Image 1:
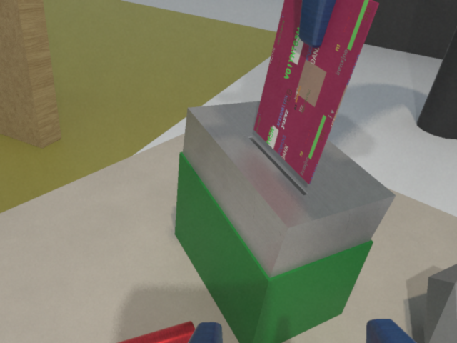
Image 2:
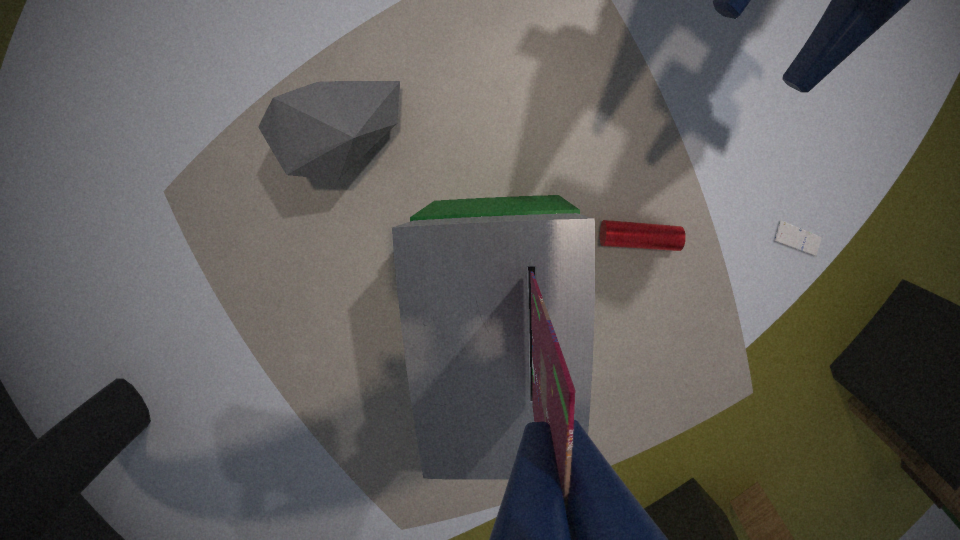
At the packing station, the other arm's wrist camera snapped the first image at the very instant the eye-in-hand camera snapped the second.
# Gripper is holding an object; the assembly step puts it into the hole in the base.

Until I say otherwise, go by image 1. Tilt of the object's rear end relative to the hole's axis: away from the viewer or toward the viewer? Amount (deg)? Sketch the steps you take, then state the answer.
Leading end at (279, 154)
50 mm back along its center line: (305, 67)
If it were straight, that would be at (305, 67)
The difference has a component of 0.0 px away from the viewer
At about 0.69 px/mm, that's 0.0 / 0.69 = 0.0 mm
Its rear end leans asin(0.0 / 50) = 0° that way
Final answer: 0°
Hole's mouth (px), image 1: (275, 163)
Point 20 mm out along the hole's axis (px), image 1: (284, 132)
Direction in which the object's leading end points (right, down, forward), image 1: [-0.16, 0.79, 0.59]
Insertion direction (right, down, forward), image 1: [-0.16, 0.79, 0.59]
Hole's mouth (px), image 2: (533, 338)
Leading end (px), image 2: (533, 343)
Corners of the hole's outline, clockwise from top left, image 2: (528, 267), (535, 267), (536, 401), (530, 401)
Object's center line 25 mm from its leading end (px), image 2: (538, 373)
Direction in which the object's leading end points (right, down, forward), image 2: [0.04, -0.19, 0.98]
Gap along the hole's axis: 6.0 mm
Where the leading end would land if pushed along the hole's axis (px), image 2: (532, 337)
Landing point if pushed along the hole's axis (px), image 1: (276, 163)
